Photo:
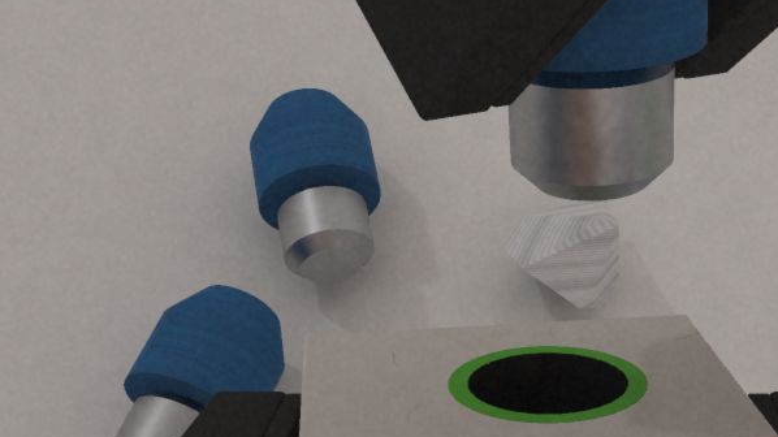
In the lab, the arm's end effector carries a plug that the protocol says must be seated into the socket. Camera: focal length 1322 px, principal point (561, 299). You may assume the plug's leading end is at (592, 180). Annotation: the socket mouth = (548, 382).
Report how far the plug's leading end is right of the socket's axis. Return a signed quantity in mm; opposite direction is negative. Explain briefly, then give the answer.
Tip at (592, 180), socket at (548, 382)
Gap along the axis ≈ 20.8 mm
Pushed straight in, it lands at (590, 375)
Its miss has a component of 42.6 px right
Scale that way ≈ 9.68 px/mm
Offset = 42.6 / 9.68 = 4.4 mm
So: 4.4
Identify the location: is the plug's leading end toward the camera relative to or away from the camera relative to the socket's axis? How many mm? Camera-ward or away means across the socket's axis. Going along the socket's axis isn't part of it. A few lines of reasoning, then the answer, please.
Tip at (592, 180), socket at (548, 382)
Gap along the axis ≈ 20.8 mm
Pushed straight in, it lands at (590, 375)
Its miss has a component of 6.4 px away from the camera
Scale that way ≈ 3.69 px/mm
Offset = 6.4 / 3.69 = 1.7 mm
So: Away, 1.7 mm
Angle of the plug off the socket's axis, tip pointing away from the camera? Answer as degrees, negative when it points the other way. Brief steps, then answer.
If it were straight, the plug would be seen about 76° from end-on
It's seen about 70° from end-on
Its tail end leans 76 - 70 = 6° toward the camera, so its tip points away from the camera
So: 6
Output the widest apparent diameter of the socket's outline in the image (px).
161 px
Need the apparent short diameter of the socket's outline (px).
62 px
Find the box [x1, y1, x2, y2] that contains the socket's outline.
[467, 353, 628, 414]
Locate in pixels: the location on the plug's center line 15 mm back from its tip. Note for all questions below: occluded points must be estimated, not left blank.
(589, 30)
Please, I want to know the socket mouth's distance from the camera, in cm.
13.6 cm
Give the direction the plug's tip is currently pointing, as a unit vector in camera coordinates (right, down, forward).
[0.03, 0.91, 0.42]
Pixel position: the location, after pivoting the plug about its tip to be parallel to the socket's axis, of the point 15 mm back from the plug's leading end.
(594, 27)
